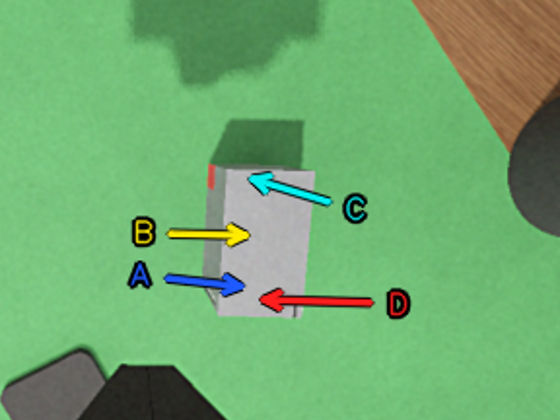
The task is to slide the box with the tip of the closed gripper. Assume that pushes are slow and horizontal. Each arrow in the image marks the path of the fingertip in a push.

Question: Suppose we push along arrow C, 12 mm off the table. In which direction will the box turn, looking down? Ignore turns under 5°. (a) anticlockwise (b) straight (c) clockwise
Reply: a
